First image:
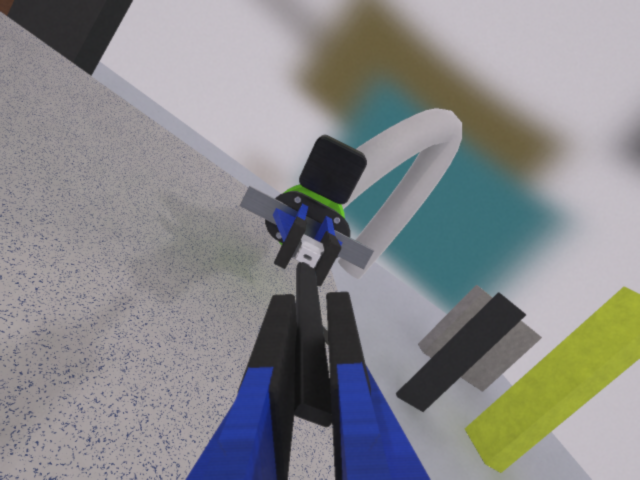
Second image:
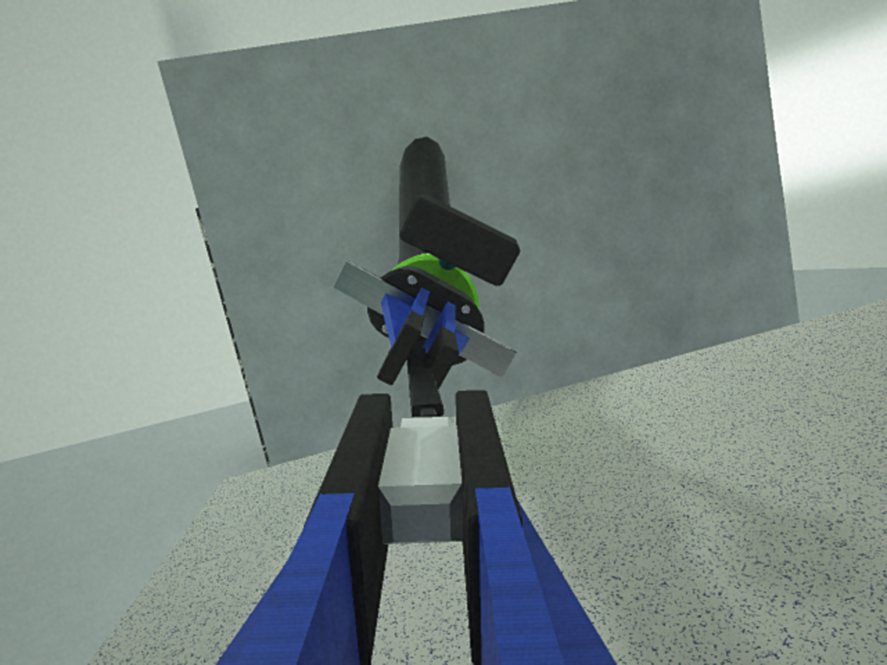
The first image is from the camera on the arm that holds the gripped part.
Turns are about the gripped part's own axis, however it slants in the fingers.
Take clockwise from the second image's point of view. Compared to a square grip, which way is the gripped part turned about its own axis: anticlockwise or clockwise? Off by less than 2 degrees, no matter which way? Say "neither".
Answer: Anticlockwise
